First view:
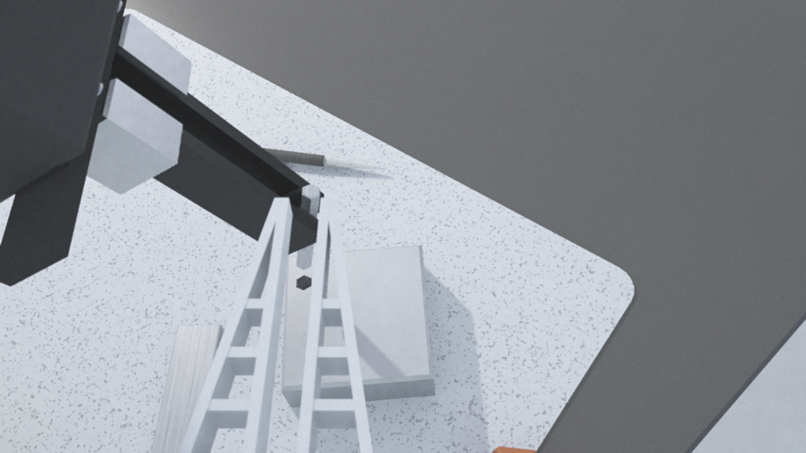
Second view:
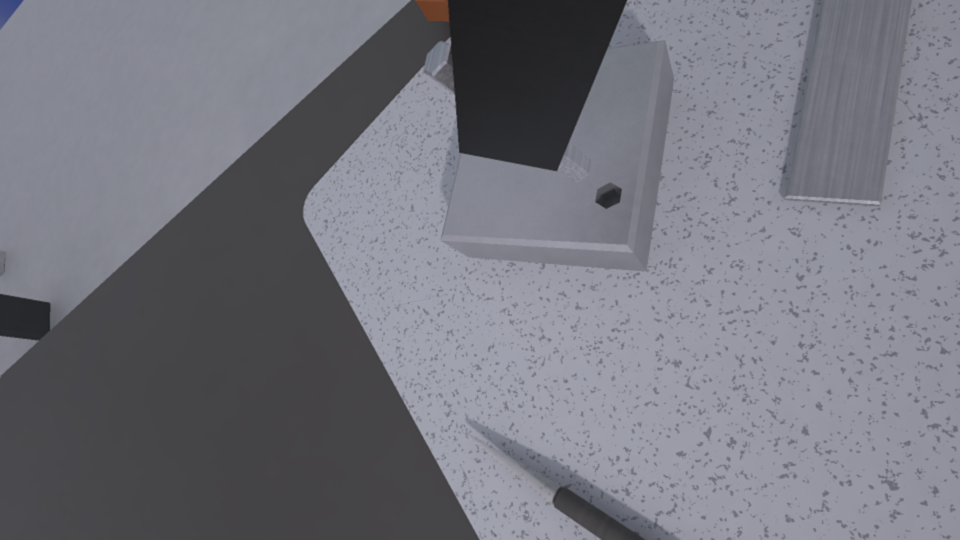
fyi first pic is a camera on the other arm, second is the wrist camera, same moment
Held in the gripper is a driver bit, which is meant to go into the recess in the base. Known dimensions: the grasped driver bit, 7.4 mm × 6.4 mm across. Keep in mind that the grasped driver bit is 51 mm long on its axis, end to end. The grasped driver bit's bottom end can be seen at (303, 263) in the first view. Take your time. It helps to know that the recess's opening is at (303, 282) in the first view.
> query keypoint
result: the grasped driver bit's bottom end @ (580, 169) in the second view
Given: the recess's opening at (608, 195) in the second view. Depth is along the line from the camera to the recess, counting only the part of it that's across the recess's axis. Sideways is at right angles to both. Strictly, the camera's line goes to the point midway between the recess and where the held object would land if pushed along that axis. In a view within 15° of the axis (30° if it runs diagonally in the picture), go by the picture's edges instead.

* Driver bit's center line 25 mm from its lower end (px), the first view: (307, 230)
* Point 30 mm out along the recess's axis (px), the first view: (290, 247)
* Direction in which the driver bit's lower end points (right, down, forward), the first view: [-0.17, 0.57, 0.80]
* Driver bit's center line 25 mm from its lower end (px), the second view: (520, 123)
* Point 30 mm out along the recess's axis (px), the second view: (575, 143)
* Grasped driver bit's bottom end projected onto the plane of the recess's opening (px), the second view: (597, 195)
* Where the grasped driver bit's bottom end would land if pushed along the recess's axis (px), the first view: (310, 282)
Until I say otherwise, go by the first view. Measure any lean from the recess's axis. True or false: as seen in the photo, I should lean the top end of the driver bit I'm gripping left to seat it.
True
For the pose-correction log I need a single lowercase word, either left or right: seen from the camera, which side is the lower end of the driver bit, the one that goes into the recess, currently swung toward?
left
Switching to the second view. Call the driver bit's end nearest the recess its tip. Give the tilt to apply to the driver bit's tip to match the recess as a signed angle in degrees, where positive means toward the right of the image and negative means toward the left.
-14°
